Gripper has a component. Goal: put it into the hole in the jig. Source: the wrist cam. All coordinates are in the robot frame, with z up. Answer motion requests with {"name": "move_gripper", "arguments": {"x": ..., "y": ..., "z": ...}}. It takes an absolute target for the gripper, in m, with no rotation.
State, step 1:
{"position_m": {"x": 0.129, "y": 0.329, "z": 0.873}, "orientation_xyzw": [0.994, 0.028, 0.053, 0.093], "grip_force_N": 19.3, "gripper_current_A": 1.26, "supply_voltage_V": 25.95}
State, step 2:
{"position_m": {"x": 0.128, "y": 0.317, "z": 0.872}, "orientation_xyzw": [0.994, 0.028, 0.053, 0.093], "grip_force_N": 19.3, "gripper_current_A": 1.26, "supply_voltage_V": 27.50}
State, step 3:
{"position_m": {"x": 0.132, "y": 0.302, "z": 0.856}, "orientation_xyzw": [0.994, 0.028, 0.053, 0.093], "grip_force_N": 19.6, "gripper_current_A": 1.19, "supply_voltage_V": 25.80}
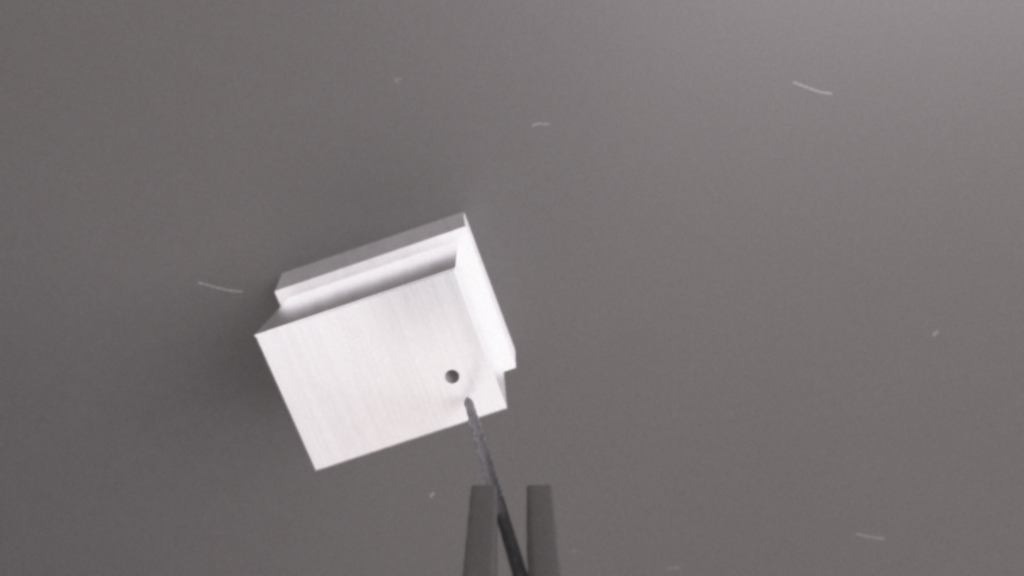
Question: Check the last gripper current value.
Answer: 1.19 A
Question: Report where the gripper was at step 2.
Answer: {"x": 0.128, "y": 0.317, "z": 0.872}
